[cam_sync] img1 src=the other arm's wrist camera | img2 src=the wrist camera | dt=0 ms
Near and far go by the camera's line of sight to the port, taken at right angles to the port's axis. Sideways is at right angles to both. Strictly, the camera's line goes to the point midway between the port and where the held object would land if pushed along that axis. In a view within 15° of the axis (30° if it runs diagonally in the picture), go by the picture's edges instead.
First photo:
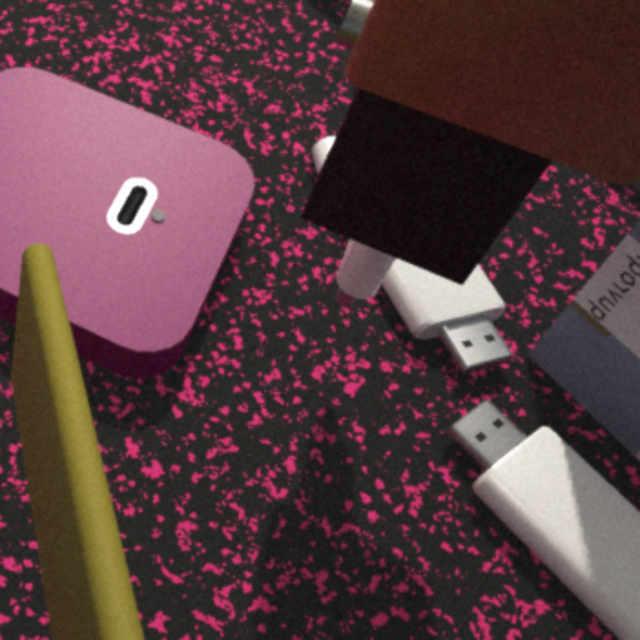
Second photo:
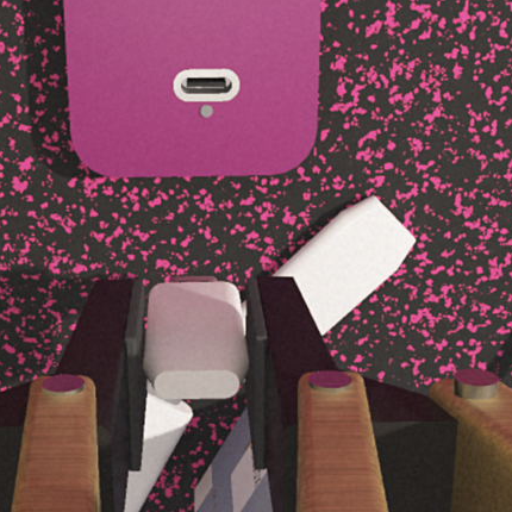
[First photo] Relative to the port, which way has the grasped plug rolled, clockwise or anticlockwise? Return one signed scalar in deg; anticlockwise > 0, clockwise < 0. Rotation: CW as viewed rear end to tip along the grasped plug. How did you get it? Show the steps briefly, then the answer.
Across its tip, its midline runs from (341, 281) to (359, 288)
Matched to the port, that would run from (341, 281) to (359, 288)
So it's rolled about 0°
Answer: 0
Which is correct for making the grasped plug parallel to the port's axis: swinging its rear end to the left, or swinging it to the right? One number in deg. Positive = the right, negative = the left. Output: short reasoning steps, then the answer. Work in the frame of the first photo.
Tip at (350, 284)
10 mm back along its center line: (372, 244)
If it were straight, that would be at (372, 244)
The difference has a component of 0.0 px to the right
At about 8.16 px/mm, that's 0.0 / 8.16 = 0.0 mm
Its rear end leans asin(0.0 / 10) = 0° that way
Answer: 0
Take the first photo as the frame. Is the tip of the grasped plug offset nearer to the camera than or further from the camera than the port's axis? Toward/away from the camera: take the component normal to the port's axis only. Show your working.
Tip at (350, 284), port at (132, 205)
Gap along the axis ≈ 6.8 mm
Pushed straight in, it lands at (336, 310)
Its miss has a component of 21.5 px nearer to the camera
Scale that way ≈ 5.45 px/mm
Offset = 21.5 / 5.45 = 3.9 mm
Answer: Nearer
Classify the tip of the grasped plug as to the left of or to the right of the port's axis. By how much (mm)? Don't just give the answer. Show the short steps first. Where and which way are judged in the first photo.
Tip at (350, 284), port at (132, 205)
Gap along the axis ≈ 6.8 mm
Pushed straight in, it lands at (336, 310)
Its miss has a component of 228.1 px to the right
Scale that way ≈ 7.06 px/mm
Offset = 228.1 / 7.06 = 32.3 mm
Answer: Right, 32.3 mm
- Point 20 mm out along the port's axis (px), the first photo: (153, 122)
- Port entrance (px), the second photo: (206, 85)
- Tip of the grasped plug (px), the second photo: (193, 282)
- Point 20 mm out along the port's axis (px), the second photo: (208, 105)
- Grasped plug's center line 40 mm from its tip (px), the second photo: (196, 377)
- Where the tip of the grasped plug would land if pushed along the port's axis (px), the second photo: (193, 270)
